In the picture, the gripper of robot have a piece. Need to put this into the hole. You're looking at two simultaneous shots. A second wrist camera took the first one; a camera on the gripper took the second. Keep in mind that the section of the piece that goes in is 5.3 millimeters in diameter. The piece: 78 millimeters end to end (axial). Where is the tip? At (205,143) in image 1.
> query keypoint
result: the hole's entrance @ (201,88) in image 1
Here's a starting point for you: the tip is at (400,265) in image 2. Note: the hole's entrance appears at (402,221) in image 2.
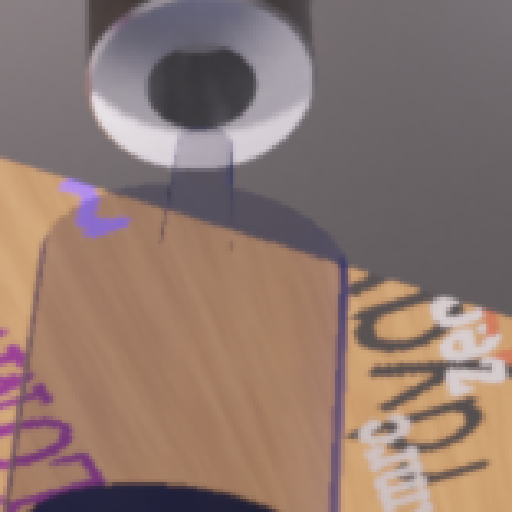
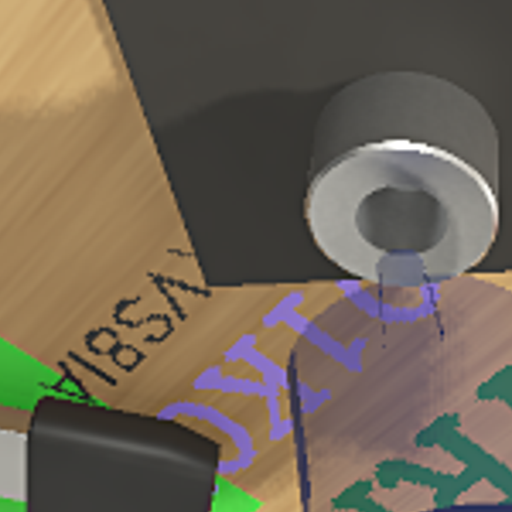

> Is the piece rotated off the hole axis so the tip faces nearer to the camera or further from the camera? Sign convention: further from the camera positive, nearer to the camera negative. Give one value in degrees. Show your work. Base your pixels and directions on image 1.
Tip at (205,143)
20 mm back along its center line: (184,372)
If it were straight, that would be at (215,348)
The difference has a component of 25.3 px further from the camera
At about 9.11 px/mm, that's 25.3 / 9.11 = 2.8 mm
Its tail end leans asin(2.8 / 20) = 8° that way, so its tip points nearer to the camera
So: -8
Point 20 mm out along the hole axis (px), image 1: (211,281)
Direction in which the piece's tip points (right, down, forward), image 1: [0.10, -0.89, 0.44]
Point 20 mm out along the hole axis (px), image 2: (391,385)
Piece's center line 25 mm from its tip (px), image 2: (441,487)
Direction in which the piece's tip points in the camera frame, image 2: [-0.18, -0.82, 0.54]
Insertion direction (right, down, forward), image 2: [0.00, -0.82, 0.57]
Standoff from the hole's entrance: 5.9 mm
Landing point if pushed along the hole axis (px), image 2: (403,220)
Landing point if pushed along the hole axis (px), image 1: (202,90)
